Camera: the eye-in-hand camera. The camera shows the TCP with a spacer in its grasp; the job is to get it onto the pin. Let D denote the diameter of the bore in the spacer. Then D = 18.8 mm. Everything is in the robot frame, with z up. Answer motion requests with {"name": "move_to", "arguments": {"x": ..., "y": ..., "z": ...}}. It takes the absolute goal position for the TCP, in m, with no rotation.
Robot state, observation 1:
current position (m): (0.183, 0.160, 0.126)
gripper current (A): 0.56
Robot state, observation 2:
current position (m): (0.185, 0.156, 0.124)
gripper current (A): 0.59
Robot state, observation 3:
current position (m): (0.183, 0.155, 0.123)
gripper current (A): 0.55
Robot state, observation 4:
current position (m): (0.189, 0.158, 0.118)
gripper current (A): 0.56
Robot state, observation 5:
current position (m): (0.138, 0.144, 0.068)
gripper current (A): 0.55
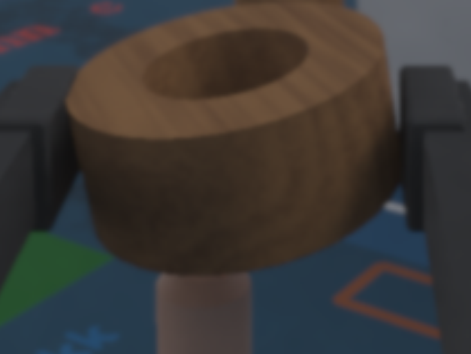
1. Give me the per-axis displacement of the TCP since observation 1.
(-0.045, -0.016, -0.058)
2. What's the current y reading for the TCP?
0.144 m
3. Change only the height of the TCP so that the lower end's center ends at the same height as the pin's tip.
{"name": "move_to", "arguments": {"x": 0.138, "y": 0.144, "z": 0.060}}
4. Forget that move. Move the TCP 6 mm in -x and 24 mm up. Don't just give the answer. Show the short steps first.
Now at (0.138, 0.144, 0.068)
Move by (-0.006, 0.000, 0.024)
x: 0.138 - 0.006 = 0.132
y: 0.144 + 0.000 = 0.144
z: 0.068 + 0.024 = 0.092
=> {"name": "move_to", "arguments": {"x": 0.132, "y": 0.144, "z": 0.092}}
